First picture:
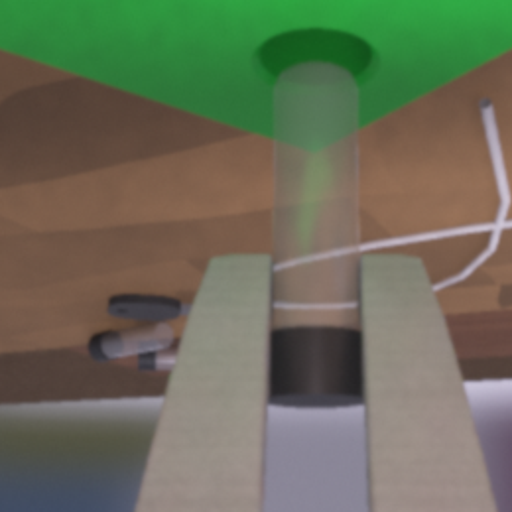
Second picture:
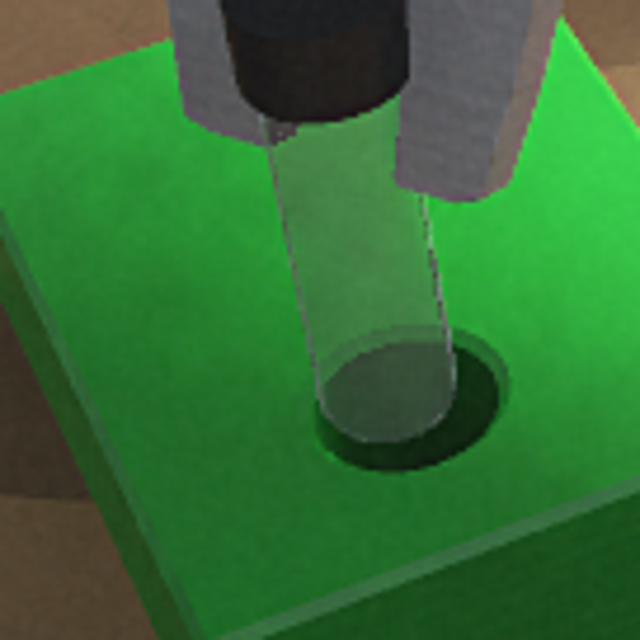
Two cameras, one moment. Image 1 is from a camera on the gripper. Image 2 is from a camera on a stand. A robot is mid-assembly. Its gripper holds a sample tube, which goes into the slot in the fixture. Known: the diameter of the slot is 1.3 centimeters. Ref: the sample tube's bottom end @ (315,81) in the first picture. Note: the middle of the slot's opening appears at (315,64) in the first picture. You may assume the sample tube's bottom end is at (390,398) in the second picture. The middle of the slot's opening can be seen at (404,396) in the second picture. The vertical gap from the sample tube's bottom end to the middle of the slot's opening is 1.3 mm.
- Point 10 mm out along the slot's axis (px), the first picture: (315,144)
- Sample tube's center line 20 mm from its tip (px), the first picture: (315,245)
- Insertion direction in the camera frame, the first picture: [0.00, -0.97, 0.26]
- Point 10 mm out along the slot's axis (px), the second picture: (384,293)
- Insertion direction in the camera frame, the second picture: [0.00, 0.76, 0.65]
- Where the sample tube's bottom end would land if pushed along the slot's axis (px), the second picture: (393,411)
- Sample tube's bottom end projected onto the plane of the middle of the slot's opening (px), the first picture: (315,71)

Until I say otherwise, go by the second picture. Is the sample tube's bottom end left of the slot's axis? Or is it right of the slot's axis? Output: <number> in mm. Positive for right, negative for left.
-1.0

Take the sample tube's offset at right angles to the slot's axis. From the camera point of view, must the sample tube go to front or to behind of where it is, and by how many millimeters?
To behind, 1.3 mm

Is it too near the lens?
Yes
